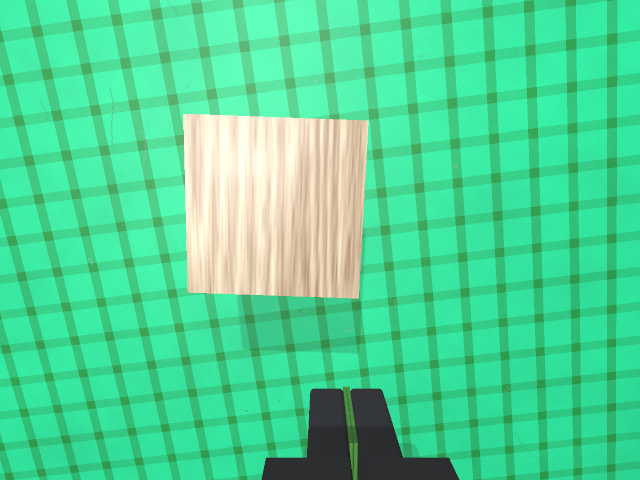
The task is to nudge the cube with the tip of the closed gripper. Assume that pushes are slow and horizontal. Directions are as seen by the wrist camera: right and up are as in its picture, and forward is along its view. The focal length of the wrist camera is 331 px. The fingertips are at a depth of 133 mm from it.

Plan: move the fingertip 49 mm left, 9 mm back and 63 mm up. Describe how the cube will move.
It slides, and turns clockwise by about 25° (seen from above).
